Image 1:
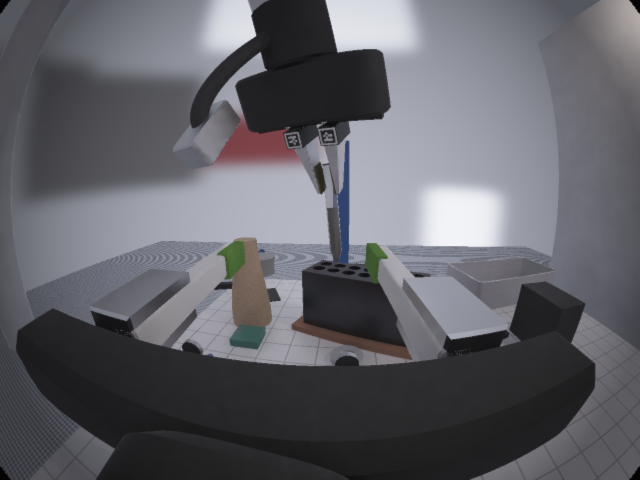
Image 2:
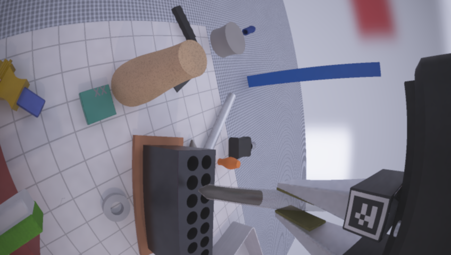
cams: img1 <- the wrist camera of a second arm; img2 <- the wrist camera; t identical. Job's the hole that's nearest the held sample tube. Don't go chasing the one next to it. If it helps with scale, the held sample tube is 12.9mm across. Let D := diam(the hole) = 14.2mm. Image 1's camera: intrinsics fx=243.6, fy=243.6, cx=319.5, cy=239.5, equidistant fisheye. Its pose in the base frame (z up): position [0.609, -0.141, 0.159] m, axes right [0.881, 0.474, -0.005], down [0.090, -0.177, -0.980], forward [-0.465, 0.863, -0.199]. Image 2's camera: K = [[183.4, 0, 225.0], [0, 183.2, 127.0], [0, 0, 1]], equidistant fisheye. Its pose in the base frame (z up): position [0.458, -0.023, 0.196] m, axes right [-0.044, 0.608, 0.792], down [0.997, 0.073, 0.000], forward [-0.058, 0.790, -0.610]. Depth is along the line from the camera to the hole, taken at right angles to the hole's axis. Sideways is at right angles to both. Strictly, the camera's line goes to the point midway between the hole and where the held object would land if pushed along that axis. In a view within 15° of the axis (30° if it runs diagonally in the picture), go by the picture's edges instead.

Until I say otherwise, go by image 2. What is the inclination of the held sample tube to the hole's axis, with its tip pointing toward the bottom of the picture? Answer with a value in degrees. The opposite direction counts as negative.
6
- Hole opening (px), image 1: (333, 270)
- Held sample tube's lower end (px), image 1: (336, 262)
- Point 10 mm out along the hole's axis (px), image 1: (333, 261)
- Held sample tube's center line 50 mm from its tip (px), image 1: (332, 215)
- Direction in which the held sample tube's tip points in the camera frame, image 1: [0.09, 0.99, 0.14]
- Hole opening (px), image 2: (192, 182)
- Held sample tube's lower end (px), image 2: (199, 189)
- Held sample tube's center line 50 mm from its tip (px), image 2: (249, 196)
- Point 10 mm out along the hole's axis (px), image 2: (200, 184)
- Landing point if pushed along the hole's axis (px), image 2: (191, 187)
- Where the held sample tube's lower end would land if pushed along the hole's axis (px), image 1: (336, 271)
